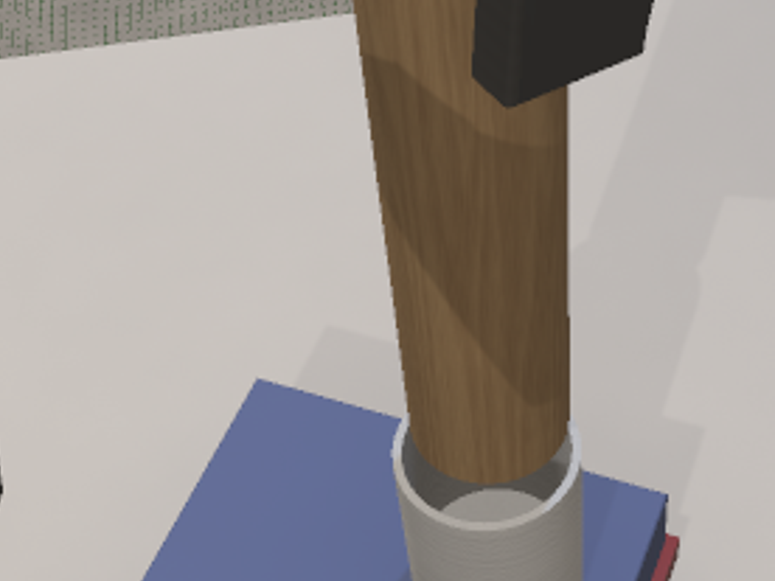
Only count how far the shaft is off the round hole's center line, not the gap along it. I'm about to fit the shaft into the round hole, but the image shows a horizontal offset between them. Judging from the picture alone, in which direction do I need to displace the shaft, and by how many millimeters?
Left, 0.8 mm.
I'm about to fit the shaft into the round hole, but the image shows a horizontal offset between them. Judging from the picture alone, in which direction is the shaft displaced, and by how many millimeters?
Right, 0.8 mm.
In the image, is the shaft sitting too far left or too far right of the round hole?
Right
